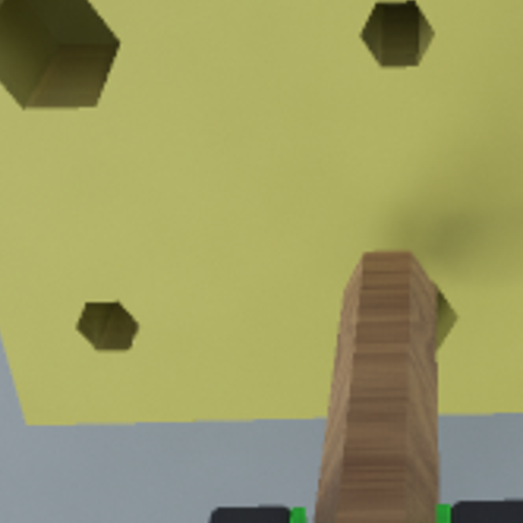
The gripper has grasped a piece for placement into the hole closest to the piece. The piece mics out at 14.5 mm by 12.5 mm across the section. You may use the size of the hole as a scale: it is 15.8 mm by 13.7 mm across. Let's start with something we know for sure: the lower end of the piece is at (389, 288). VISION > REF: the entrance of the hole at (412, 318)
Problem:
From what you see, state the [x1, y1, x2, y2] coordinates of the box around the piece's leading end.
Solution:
[346, 250, 433, 326]

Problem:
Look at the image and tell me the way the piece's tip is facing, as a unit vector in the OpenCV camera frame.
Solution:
[-0.02, -0.54, 0.84]

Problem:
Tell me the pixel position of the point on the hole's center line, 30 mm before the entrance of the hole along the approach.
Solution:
(409, 422)

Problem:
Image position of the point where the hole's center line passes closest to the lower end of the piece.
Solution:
(411, 352)

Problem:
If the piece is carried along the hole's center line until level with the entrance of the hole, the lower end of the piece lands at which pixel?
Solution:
(391, 256)

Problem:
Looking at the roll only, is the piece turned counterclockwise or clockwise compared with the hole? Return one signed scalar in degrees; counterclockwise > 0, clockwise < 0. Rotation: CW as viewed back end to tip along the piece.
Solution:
0

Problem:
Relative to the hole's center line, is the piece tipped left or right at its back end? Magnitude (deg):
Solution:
0°

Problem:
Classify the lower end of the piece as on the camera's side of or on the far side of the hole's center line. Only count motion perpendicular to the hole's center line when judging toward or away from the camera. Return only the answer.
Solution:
camera's side

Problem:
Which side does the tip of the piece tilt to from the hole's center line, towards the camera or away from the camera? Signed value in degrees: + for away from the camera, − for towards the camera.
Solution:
7

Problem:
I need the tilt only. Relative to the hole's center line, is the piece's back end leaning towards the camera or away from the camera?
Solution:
towards

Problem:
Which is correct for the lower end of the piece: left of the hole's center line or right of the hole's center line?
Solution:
left
